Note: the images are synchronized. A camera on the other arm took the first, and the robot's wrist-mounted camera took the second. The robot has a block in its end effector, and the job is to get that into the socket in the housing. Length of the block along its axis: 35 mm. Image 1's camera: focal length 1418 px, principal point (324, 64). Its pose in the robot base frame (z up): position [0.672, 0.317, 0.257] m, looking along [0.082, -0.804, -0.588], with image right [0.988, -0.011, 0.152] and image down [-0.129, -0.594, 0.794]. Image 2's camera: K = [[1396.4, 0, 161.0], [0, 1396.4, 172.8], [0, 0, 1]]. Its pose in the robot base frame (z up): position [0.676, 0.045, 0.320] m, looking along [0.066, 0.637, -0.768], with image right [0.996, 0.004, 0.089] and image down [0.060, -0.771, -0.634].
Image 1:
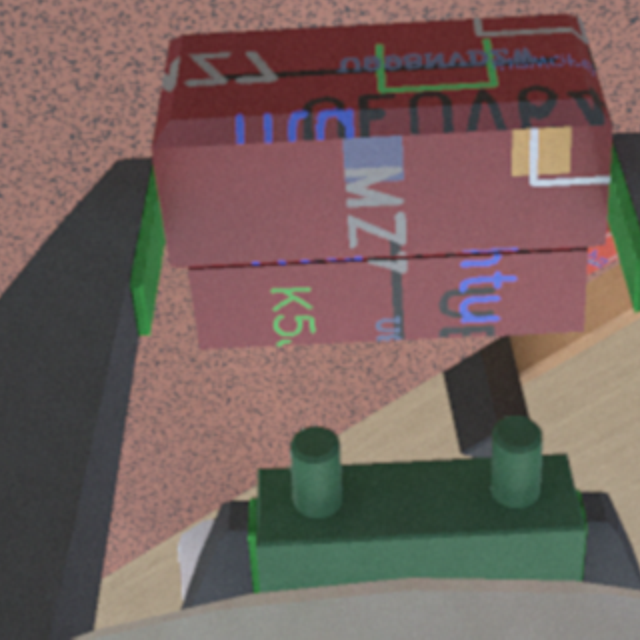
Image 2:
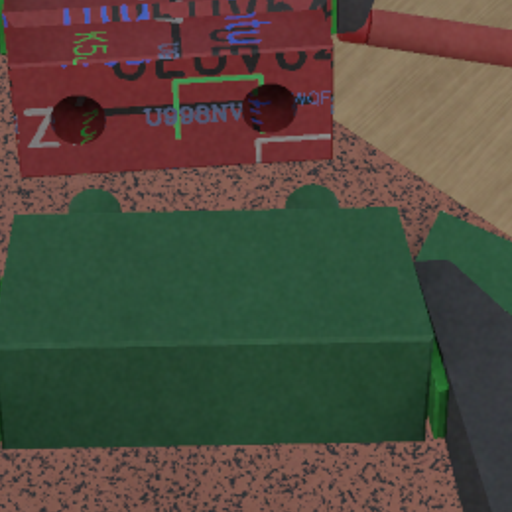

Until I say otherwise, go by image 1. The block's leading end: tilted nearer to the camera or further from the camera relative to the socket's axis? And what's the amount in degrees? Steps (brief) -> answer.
Leading end at (416, 436)
20 mm back along its center line: (416, 542)
If it were straight, that would be at (420, 540)
The difference has a component of 1.8 px nearer to the camera
At about 6.27 px/mm, that's 1.8 / 6.27 = 0.3 mm
Its back end leans asin(0.3 / 20) = 1° that way, so its leading end points further from the camera
So: Further, 1°

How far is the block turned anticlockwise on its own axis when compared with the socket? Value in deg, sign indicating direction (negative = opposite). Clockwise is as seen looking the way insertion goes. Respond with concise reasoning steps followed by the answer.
Across its leading end, its midline runs from (290, 442) to (542, 429)
Matched to the socket, that would run from (290, 439) to (543, 432)
So it's rolled about 2° clockwise
So: -2

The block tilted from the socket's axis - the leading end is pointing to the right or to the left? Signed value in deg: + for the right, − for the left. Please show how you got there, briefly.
Leading end at (416, 436)
20 mm back along its center line: (416, 542)
If it were straight, that would be at (420, 540)
The difference has a component of 3.9 px to the left
At about 7.55 px/mm, that's 3.9 / 7.55 = 0.5 mm
Its back end leans asin(0.5 / 20) = 1° that way, so its leading end points to the right
So: 1

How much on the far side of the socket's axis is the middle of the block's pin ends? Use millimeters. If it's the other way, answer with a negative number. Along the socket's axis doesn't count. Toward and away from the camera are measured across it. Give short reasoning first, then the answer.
Image 1: leading end at (416, 436), socket at (388, 290)
Image 2: leading end at (202, 207), socket at (173, 114)
Let g be the gap along the axis, d the offset away from image 1's camera, and s the offset to the right in image 1
s ≈ 2.6 mm
In image 1 it looks 18.1 mm out along the axis: 0.74 g - 0.67 d + 0.01 s = 18.1
In image 2 it looks 11.1 mm out along the axis: 0.46 g + 0.89 d = 11.1
Solving: g = 24.3 mm, d = -0.1 mm
So: -0.1
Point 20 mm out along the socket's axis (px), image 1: (394, 411)
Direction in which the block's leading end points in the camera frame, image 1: [-0.04, -0.84, -0.54]
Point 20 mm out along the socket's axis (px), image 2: (179, 191)
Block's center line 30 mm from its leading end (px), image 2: (211, 362)
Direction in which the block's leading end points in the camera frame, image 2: [0.00, -0.49, 0.87]
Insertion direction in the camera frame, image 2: [-0.03, -0.50, 0.87]
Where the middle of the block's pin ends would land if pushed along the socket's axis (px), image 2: (193, 111)
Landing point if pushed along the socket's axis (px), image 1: (410, 290)
